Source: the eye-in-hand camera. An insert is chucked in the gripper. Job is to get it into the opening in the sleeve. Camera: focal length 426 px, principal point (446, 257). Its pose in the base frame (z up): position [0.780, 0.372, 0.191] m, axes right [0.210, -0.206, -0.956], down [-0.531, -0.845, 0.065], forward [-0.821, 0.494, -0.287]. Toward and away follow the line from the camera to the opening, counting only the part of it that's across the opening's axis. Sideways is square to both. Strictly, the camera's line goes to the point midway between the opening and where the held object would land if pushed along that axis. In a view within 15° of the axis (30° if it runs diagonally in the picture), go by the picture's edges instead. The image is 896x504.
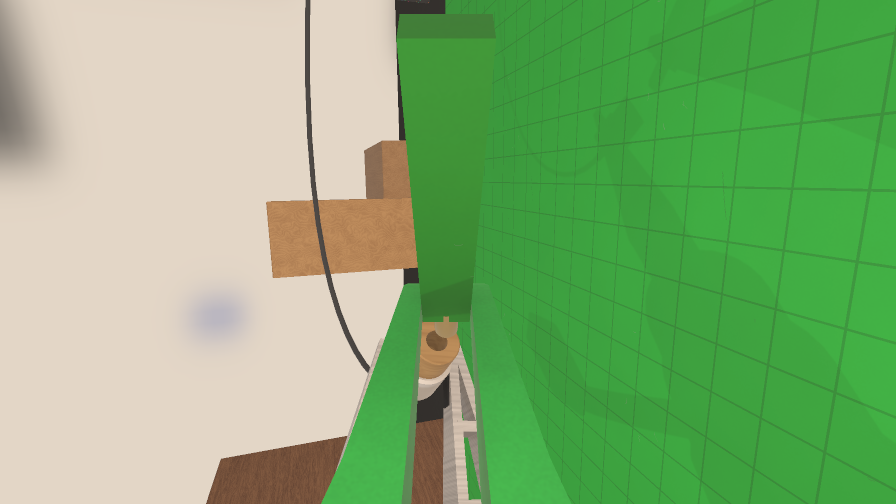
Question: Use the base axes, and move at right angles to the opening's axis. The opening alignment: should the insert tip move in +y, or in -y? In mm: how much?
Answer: +y, 2.6 mm

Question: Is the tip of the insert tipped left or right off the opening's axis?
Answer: Right

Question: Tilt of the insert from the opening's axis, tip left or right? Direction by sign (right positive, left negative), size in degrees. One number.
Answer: 15

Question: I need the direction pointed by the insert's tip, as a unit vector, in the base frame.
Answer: [-0.98, -0.10, -0.19]

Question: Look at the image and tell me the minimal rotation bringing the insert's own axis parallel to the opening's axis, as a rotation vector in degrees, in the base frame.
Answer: [-1, 18, -3]

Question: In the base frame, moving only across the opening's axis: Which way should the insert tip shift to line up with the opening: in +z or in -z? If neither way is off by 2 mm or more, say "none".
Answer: none

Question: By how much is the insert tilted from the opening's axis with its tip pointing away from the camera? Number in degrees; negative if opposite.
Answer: 10

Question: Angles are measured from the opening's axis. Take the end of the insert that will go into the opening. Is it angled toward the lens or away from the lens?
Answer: Away from the lens

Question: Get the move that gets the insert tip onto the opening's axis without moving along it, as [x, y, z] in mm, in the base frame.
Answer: [-0.3, 2.6, -1.5]

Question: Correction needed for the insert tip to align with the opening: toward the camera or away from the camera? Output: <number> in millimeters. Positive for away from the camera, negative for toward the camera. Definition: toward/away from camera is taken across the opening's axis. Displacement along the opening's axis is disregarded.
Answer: 2.9

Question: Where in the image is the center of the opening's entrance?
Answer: (436, 340)

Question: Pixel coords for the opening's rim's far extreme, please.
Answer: (442, 332)

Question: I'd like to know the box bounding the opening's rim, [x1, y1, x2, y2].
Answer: [426, 330, 447, 351]

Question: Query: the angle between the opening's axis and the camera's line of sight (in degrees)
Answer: 31 degrees

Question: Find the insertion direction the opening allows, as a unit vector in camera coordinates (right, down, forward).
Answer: [-0.30, 0.59, 0.75]

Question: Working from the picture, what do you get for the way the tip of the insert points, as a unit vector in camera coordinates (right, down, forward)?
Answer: [0.00, 0.59, 0.80]

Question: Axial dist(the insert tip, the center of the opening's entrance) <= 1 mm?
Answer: No

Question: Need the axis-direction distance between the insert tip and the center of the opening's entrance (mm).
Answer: 12.6 mm

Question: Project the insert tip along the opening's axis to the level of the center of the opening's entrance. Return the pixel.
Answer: (433, 348)

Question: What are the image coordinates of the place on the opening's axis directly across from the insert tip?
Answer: (449, 321)

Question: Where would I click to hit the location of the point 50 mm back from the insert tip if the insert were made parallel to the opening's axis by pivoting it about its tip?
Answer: (521, 216)
